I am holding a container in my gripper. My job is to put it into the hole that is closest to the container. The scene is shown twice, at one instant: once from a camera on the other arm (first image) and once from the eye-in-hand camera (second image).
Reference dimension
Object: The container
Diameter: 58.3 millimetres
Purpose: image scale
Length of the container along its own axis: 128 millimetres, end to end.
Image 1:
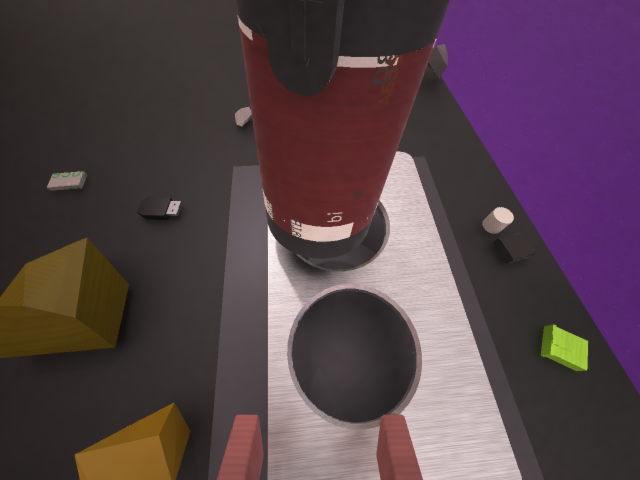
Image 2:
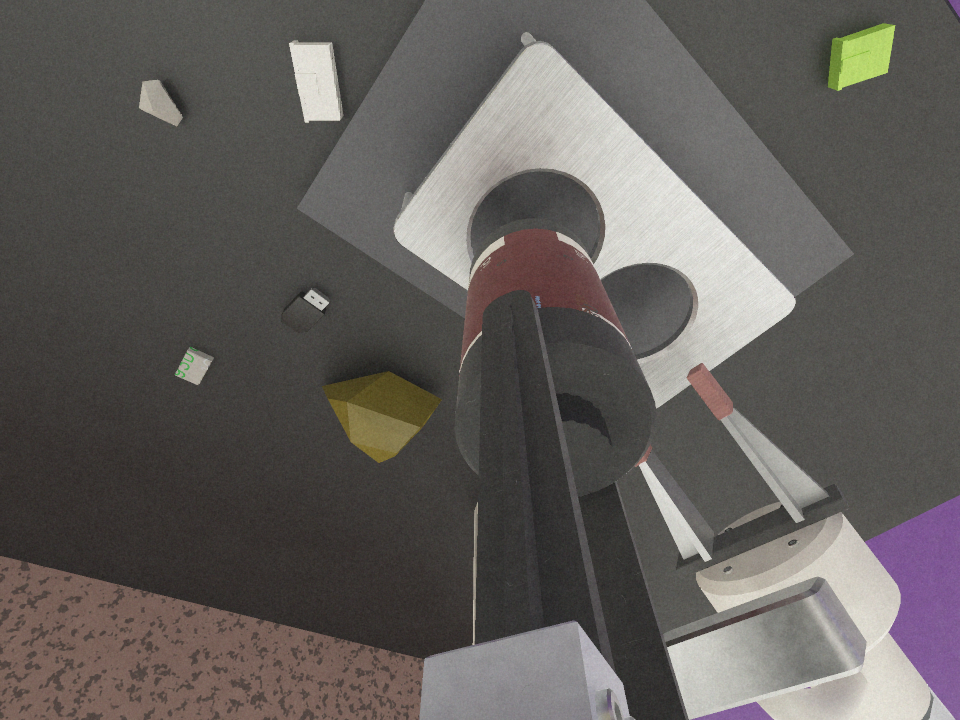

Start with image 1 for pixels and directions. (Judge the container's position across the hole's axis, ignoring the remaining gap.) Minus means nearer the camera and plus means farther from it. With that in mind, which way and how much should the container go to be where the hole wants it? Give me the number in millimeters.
+7 mm

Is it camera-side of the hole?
Yes.

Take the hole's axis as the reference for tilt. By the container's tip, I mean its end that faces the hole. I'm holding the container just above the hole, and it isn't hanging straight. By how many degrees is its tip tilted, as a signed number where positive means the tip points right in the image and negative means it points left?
-2°

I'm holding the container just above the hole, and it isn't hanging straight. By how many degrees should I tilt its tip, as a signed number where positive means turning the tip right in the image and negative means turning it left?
2°

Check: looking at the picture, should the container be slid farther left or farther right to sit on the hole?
Farther right

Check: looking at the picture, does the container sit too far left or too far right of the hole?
Too far left

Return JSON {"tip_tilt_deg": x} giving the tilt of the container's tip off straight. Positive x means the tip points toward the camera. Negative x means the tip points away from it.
{"tip_tilt_deg": 7}

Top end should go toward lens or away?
toward

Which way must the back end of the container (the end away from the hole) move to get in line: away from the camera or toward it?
Toward it
